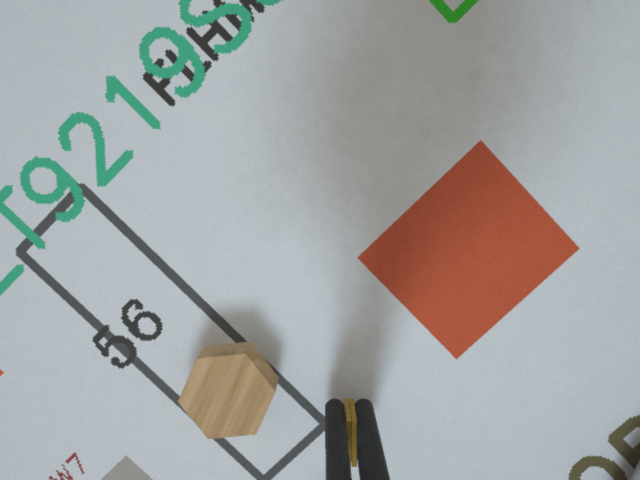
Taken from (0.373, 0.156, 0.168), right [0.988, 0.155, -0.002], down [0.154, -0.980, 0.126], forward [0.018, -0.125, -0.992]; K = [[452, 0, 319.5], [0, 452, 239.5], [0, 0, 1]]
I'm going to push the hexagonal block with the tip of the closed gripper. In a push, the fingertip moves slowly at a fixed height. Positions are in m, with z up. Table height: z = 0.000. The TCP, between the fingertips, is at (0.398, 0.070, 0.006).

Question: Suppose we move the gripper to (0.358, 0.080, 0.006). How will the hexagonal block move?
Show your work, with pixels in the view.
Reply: The push goes from (348, 419) to (249, 378).
In the view, it goes mostly left.
The center of mass is at (230, 389).
The push's line passes above the center of mass.
Pushing left, above the center of mass, turns it counterclockwise.
Answer: It slides, and turns counterclockwise by about 30° (seen from above).

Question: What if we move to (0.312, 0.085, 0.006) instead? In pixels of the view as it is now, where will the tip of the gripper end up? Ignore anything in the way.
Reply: (128, 347)

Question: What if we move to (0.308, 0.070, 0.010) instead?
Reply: (108, 389)
